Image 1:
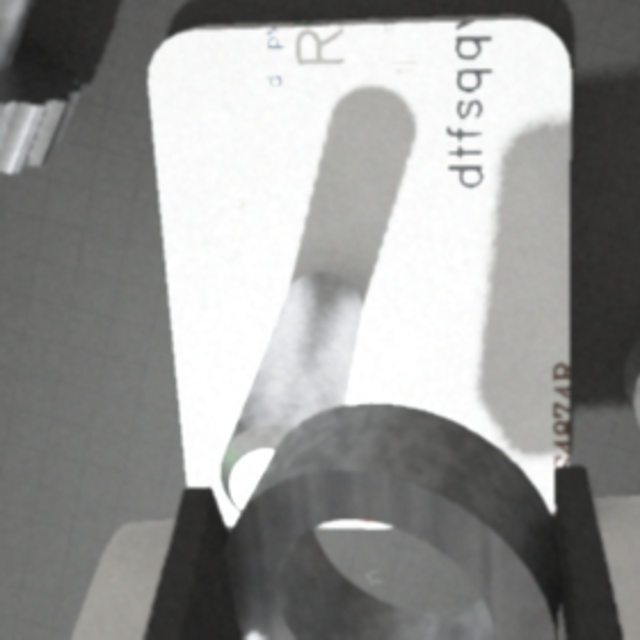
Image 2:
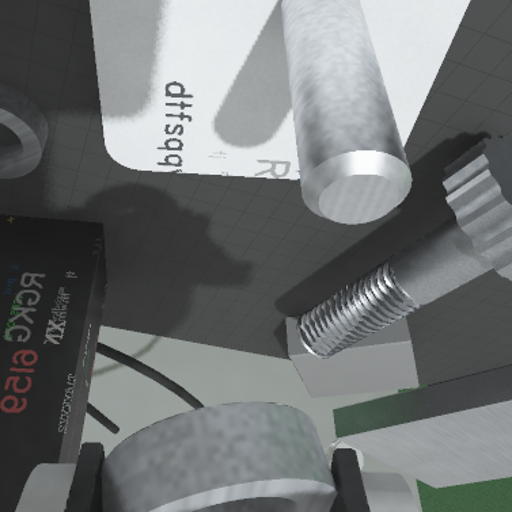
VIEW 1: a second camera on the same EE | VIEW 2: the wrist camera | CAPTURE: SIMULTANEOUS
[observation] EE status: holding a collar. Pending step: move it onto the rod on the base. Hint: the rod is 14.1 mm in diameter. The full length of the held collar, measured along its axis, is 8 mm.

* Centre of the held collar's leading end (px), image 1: [405, 531]
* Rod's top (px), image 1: [272, 487]
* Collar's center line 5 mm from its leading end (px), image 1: [390, 581]
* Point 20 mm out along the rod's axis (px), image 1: [233, 625]
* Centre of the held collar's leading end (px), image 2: [210, 453]
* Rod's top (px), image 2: [358, 200]
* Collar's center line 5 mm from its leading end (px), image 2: [219, 498]
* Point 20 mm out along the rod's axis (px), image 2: [387, 344]
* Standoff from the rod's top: 26.9 mm
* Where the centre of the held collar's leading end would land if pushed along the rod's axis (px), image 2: [214, 263]
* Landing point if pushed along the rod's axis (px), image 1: [413, 363]
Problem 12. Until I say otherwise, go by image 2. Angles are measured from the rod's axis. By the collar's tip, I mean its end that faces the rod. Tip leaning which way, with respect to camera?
Away from the camera.
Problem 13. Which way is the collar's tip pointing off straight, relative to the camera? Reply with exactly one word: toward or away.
away
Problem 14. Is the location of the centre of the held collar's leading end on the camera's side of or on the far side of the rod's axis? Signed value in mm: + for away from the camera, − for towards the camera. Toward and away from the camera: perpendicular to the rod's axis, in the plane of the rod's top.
12.5
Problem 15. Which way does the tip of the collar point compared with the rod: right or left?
Left
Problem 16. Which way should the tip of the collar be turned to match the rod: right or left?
Right
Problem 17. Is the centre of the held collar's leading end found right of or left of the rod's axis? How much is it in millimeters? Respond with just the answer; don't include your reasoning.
20.5 mm left
